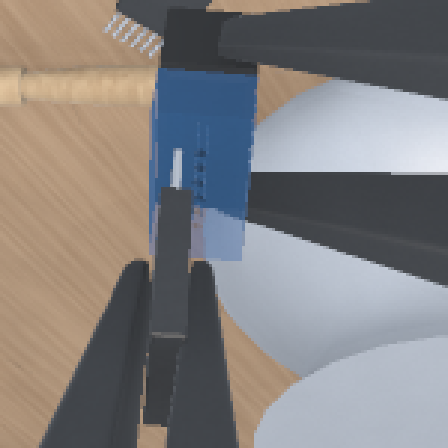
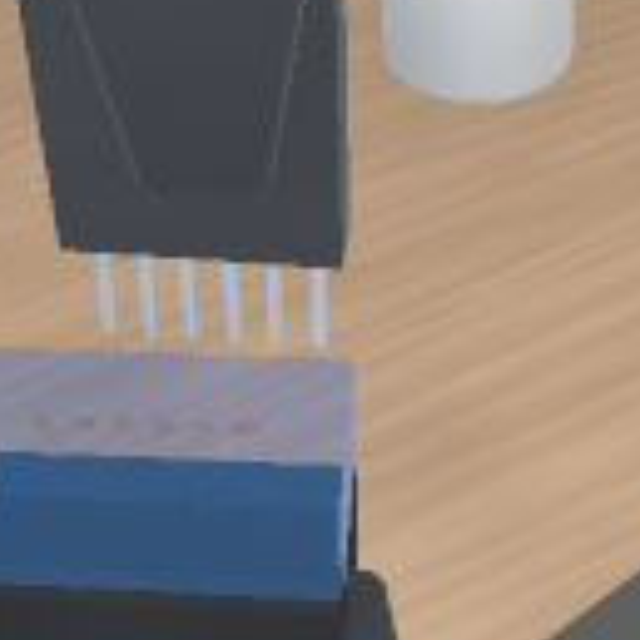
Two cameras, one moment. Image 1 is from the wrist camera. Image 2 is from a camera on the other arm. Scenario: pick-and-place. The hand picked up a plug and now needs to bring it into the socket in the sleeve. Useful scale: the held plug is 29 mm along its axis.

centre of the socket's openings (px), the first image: [198, 191]
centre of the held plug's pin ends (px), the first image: [174, 191]
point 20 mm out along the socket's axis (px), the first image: [187, 310]
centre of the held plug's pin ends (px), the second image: [214, 334]
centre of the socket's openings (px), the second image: [141, 423]
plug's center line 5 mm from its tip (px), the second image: [208, 274]
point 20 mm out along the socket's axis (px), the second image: [107, 166]
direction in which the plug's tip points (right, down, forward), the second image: [0.01, 0.64, 0.77]
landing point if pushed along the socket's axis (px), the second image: [219, 393]
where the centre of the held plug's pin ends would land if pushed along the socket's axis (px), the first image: [177, 163]
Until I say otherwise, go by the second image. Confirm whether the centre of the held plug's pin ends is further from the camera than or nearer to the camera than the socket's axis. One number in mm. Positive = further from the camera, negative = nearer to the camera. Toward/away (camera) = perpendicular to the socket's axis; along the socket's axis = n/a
2
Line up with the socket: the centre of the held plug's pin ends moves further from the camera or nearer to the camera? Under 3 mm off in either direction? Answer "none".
none
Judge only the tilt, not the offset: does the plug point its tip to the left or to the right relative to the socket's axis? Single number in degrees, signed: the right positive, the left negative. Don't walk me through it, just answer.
0
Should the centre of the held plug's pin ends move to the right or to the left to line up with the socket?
left
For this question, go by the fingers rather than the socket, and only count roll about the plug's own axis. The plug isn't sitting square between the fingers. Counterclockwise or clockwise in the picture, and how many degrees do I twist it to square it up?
Counterclockwise, 10°
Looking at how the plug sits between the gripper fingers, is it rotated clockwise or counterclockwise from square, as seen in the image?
Clockwise
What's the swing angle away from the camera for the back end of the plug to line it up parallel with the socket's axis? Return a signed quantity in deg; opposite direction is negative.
2
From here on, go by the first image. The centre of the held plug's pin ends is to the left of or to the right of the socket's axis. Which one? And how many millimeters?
left, 3 mm
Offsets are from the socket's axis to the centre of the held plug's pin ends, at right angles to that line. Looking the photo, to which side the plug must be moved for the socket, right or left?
Right
